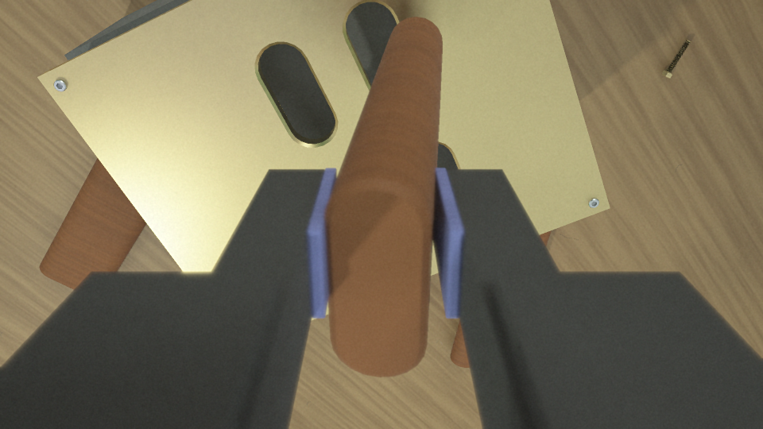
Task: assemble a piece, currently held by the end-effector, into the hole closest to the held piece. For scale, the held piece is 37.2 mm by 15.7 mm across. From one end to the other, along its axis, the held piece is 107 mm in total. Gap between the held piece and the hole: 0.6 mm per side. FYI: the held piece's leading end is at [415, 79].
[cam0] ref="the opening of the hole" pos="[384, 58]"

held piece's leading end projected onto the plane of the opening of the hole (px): [409, 55]
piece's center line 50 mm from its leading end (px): [403, 143]
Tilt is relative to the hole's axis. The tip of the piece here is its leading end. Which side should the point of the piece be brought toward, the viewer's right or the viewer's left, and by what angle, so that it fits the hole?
The viewer's left, 7°
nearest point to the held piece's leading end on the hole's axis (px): [386, 82]
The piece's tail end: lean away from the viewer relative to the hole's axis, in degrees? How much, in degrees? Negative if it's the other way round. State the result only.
-2
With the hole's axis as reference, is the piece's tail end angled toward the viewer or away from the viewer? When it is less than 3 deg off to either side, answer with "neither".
neither
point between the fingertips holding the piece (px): [385, 203]
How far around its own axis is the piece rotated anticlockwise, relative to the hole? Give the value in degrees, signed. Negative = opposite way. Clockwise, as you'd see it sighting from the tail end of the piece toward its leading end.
-24
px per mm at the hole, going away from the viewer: 2.9
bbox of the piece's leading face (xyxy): [393, 20, 438, 132]
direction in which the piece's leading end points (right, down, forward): [0.10, -0.49, 0.86]
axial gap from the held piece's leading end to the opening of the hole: 26.4 mm
